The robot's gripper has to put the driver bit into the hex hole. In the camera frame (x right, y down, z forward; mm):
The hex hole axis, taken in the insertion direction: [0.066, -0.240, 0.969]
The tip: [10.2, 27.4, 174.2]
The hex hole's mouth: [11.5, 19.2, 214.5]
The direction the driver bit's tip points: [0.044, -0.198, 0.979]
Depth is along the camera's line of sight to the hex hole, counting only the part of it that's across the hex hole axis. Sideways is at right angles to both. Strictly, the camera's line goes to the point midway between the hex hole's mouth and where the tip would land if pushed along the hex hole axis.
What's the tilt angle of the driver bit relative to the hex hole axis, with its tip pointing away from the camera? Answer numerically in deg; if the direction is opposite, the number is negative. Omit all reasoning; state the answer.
+3

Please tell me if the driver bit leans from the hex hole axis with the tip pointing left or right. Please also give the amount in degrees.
Left, 1 deg

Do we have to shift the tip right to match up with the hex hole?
No

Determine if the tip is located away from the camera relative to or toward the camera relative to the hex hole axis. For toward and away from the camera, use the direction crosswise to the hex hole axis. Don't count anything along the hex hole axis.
Toward
